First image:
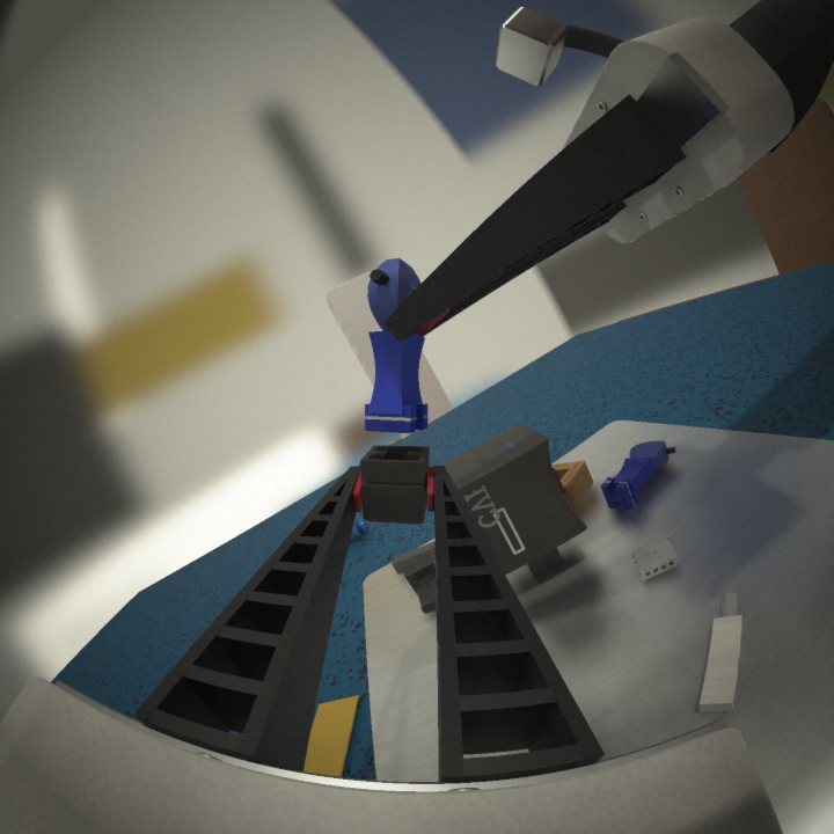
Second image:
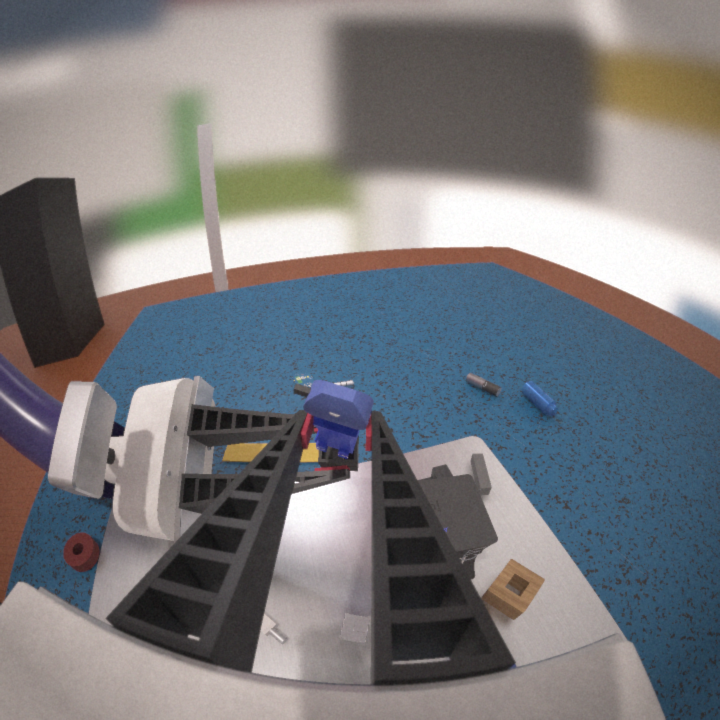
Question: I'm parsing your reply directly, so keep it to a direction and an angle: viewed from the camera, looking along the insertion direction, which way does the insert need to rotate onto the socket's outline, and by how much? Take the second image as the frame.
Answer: counterclockwise 15.3°
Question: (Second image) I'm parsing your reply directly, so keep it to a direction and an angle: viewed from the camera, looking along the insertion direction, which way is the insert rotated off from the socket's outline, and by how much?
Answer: clockwise 15.3°
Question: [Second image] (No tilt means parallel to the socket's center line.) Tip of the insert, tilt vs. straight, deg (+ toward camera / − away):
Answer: -1.9°
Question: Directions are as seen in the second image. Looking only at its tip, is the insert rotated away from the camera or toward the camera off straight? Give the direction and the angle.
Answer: Away from the camera, 1.9°
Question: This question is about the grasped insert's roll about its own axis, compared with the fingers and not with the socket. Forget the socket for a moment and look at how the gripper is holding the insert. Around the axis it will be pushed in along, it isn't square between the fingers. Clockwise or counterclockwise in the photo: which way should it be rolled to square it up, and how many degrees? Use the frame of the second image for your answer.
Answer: counterclockwise, 15.3 degrees
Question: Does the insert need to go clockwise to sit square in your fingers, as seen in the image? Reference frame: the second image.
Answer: No
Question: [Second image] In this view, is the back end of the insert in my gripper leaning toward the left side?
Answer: No
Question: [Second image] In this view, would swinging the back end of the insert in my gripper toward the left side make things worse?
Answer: No
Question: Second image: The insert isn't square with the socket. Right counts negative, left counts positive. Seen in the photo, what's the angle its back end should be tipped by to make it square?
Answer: 5.2°
